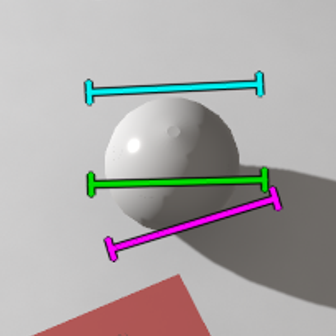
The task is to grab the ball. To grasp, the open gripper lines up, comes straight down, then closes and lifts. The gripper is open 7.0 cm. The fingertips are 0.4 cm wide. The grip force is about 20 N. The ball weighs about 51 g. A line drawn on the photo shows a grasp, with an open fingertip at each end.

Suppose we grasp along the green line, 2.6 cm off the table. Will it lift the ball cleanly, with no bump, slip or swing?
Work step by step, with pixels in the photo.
Open fingertips: (91, 184) and (264, 179)
Way in: clear.
The fingers overlap it by 2.8 cm from their tips.
Width at the pads: 5.3 cm
Once gripped, the pads press on it about 10° from head-on.
Weight: about 51 g
Center of mass: (172, 165), 0.7 cm horizontally from the middle of where it's gripped
The pads can hold that.
Answer: Yes
